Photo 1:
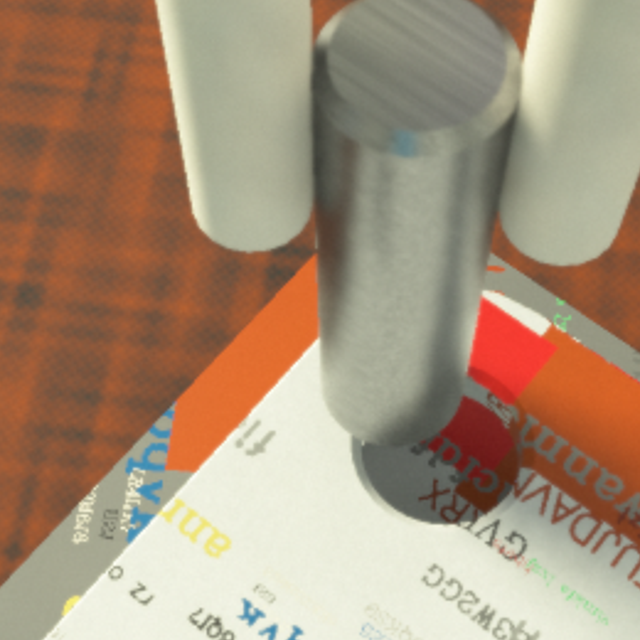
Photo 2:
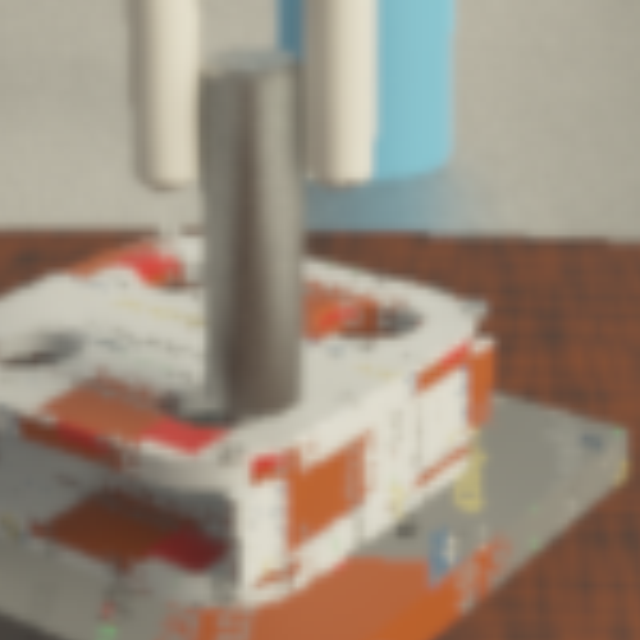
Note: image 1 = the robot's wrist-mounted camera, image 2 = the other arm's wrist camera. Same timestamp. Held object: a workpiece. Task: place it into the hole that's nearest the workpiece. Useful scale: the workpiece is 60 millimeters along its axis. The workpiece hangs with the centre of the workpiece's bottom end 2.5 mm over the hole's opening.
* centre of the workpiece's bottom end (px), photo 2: [255, 402]
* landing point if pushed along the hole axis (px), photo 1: [390, 394]
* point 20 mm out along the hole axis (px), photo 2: [216, 294]
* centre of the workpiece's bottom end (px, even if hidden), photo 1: [391, 385]
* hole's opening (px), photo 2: [220, 401]
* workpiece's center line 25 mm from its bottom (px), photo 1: [399, 280]
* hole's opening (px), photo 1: [442, 443]

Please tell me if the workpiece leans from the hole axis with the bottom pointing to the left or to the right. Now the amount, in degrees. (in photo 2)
0°
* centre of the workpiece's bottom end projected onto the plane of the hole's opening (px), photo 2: [255, 416]

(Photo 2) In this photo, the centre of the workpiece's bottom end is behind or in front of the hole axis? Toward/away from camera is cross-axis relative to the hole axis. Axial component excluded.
in front

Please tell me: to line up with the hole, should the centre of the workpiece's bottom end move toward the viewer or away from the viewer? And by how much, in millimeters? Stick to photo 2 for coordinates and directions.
6.4 mm away

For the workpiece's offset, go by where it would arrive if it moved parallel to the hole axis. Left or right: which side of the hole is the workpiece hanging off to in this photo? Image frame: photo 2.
right
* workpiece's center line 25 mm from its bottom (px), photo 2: [253, 265]
